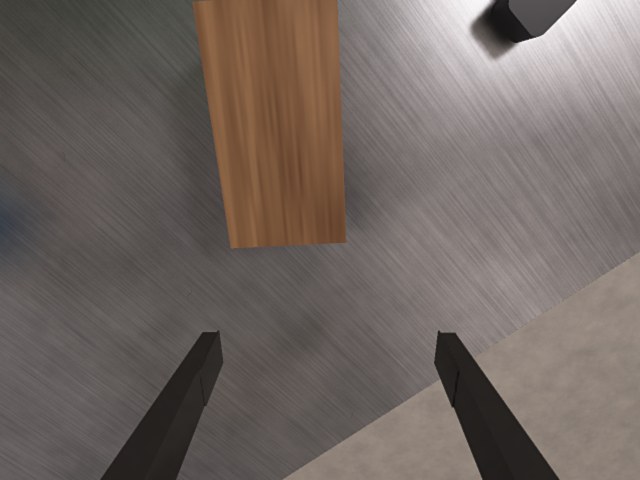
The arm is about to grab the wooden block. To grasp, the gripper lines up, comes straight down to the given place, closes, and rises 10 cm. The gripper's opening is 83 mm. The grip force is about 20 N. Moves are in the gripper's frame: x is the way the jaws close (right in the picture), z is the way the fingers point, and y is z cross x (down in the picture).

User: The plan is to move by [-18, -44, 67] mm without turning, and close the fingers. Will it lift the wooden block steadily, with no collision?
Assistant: Yes

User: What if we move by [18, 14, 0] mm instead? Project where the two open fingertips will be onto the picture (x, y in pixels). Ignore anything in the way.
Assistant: [269, 375] and [477, 376]

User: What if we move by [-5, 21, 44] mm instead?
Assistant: [238, 327] and [399, 328]

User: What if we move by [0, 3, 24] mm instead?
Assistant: [236, 319] and [420, 319]

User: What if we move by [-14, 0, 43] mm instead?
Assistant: [215, 293] and [382, 292]

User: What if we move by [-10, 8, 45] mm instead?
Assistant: [227, 304] and [390, 304]

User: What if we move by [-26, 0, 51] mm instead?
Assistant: [197, 285] and [357, 285]

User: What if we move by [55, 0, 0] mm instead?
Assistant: [363, 346] and [581, 347]

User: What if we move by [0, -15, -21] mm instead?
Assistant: [199, 348] and [458, 348]
